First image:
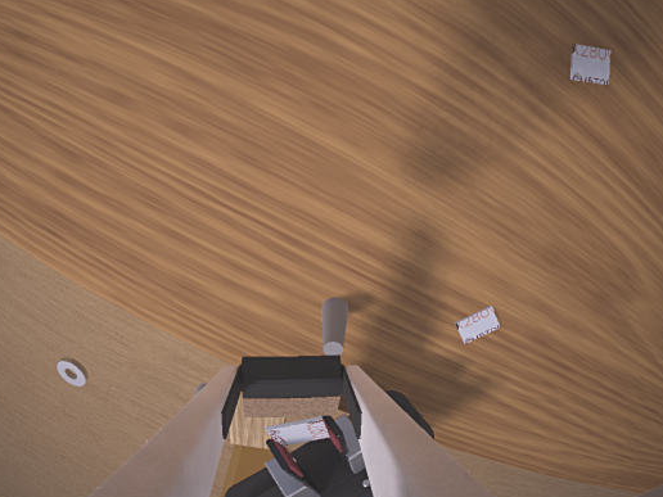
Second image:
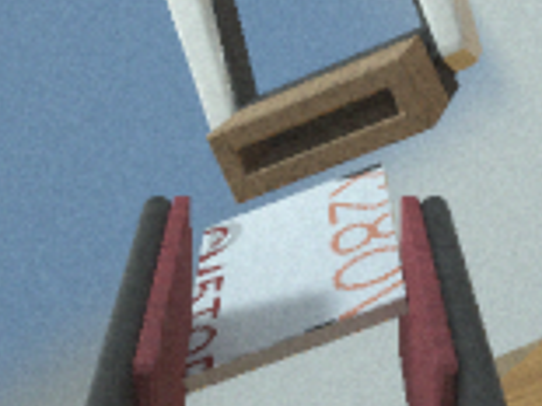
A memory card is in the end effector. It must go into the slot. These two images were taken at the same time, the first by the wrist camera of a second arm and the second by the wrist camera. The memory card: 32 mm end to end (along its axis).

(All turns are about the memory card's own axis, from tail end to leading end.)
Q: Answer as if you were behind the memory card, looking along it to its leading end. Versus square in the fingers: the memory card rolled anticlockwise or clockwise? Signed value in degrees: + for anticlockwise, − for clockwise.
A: 22

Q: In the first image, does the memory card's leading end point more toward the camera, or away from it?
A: toward
